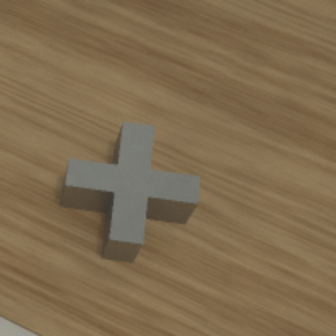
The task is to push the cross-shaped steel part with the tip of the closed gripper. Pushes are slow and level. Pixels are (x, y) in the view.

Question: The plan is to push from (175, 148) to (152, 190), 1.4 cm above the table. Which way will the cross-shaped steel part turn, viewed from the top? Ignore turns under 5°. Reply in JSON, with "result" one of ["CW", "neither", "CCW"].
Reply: {"result": "CW"}
